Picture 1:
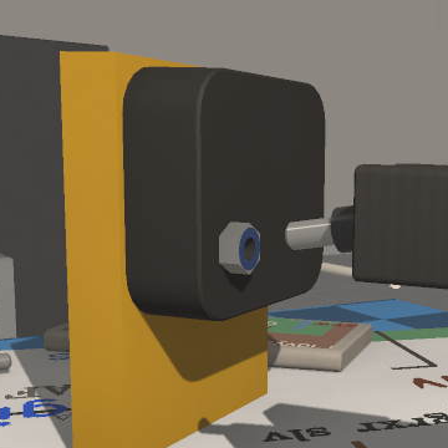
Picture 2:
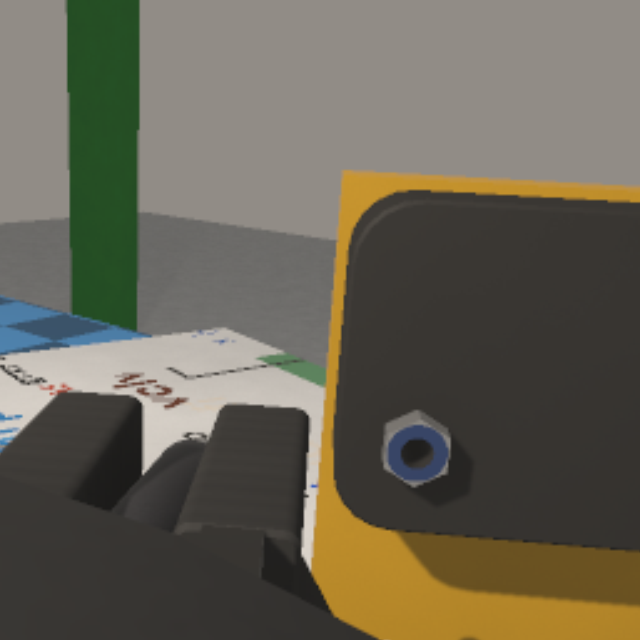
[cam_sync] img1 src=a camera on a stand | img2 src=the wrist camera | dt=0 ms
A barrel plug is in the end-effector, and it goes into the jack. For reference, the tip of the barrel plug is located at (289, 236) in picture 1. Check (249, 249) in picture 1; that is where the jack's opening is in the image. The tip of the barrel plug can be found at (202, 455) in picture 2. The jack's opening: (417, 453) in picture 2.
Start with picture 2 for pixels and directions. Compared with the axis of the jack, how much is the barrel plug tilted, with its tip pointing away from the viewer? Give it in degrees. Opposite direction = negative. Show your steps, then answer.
If it were straight, the barrel plug would be seen about 24° from end-on
It's seen about 14° from end-on
Its rear end leans 24 - 14 = 10° toward the viewer, so its tip points away from the viewer
So: 10
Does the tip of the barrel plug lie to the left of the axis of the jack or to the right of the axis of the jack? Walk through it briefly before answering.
Tip at (202, 455), jack at (417, 453)
Gap along the axis ≈ 27.1 mm
Pushed straight in, it lands at (224, 396)
Its miss has a component of 194.5 px to the left
Scale that way ≈ 5.78 px/mm
Offset = 194.5 / 5.78 = 33.7 mm
So: Left
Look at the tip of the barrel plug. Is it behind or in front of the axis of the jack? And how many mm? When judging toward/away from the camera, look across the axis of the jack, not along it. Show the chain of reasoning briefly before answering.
Picture 2: tip at (202, 455), jack at (417, 453)
Picture 1: tip at (289, 236), jack at (249, 249)
Let g be the gap along the axis, d the offset away from picture 2's camera, and s the offset to the right in picture 2
s ≈ -33.7 mm
In picture 2 it looks -6.8 mm out along the axis: 0.38 g + 0.88 d + 0.27 s = -6.8
In picture 1 it looks 7.5 mm out along the axis: 0.88 g + 0.08 d + 0.46 s = 7.5
Solving: g = 27.0 mm, d = -9.0 mm
So: 9.0 mm in front
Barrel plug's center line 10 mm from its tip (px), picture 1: (335, 230)
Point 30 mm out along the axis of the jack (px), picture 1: (364, 257)
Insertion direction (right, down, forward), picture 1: [-0.96, -0.09, 0.27]
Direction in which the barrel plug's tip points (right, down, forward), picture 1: [-0.95, 0.09, 0.30]
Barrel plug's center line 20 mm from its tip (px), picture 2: (179, 490)
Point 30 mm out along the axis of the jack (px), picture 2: (438, 534)
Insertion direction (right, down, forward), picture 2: [0.09, -0.30, 0.95]
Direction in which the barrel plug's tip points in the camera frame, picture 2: [0.08, -0.13, 0.99]
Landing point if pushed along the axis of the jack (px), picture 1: (169, 227)
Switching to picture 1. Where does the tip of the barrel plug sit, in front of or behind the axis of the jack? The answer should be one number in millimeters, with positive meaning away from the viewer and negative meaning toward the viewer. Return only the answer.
-34.8
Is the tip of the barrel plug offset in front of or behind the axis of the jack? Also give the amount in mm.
34.8 mm in front
